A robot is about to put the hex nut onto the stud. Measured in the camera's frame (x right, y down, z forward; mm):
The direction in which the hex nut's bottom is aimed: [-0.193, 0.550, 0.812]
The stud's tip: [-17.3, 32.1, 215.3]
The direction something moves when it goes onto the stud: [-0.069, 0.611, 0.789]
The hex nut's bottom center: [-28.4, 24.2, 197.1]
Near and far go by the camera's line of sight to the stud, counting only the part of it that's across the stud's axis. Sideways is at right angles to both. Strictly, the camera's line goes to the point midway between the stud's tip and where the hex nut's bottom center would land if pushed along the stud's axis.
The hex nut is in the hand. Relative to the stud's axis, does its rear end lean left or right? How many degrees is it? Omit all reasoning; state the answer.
right, 7°

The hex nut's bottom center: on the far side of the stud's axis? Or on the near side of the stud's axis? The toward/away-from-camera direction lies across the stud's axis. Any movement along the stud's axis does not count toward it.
near side

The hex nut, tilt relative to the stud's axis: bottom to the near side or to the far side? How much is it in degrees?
far side, 4°

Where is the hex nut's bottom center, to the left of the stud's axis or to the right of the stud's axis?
left
